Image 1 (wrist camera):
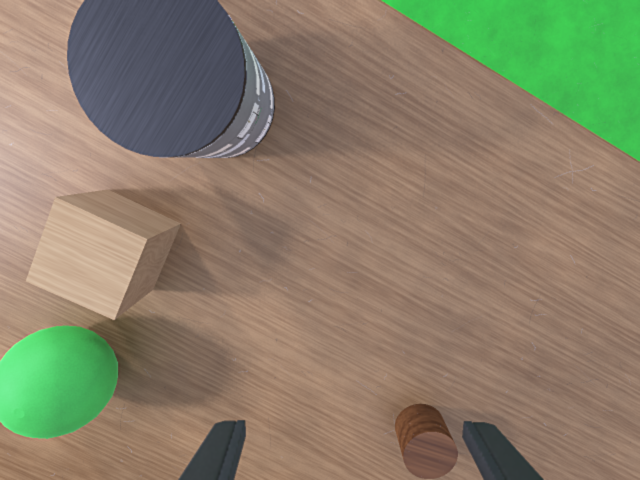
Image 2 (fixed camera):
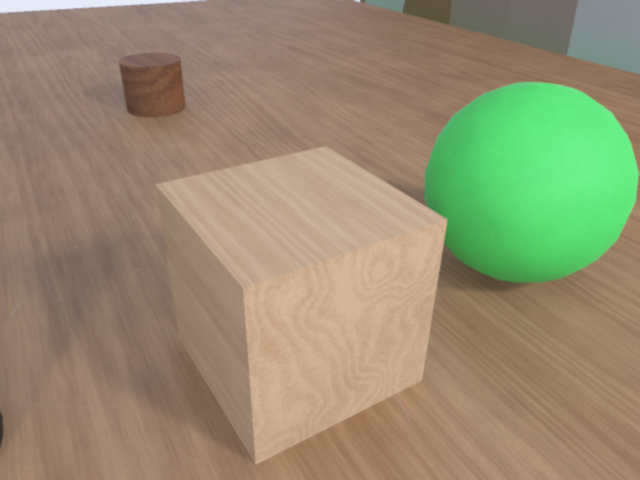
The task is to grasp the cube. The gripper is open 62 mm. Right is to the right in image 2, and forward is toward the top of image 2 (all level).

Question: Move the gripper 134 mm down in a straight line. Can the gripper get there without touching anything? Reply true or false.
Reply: true
